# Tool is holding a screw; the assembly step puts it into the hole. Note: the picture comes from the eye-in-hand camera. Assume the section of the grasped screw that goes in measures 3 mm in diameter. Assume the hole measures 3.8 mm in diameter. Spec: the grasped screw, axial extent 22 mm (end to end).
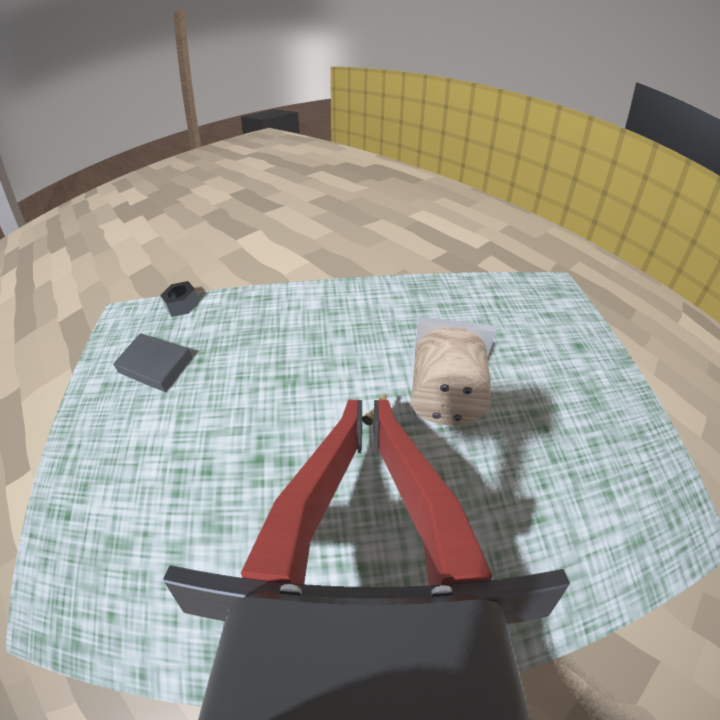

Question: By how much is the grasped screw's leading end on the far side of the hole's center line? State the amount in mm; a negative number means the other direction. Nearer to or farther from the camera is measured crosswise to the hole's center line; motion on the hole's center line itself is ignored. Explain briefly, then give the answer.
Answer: Tip at [384, 395], hole at [445, 405]
Gap along the axis ≈ 3.4 mm
Pushed straight in, it lands at [385, 390]
Its miss has a component of 11.4 px toward the camera
Scale that way ≈ 1.19 px/mm
Offset = 11.4 / 1.19 = 9.6 mm
Answer: -9.6

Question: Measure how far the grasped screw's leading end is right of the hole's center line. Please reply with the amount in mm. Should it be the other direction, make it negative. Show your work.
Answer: Tip at [384, 395], hole at [445, 405]
Gap along the axis ≈ 3.4 mm
Pushed straight in, it lands at [385, 390]
Its miss has a component of 60.7 px left
Scale that way ≈ 1.96 px/mm
Offset = 60.7 / 1.96 = 31.0 mm
Answer: -31.0

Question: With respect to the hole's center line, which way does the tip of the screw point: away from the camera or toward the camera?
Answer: away

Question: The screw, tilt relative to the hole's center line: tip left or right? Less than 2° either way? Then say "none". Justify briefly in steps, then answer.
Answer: Tip at [384, 395]
20 mm back along its center line: [369, 417]
If it were straight, that would be at [380, 429]
The difference has a component of 10.6 px left
At about 2.17 px/mm, that's 10.6 / 2.17 = 4.9 mm
Its back end leans asin(4.9 / 20) = 14° that way, so its tip points right
Answer: right

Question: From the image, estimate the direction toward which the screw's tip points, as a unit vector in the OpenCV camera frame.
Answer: [0.39, -0.42, 0.82]
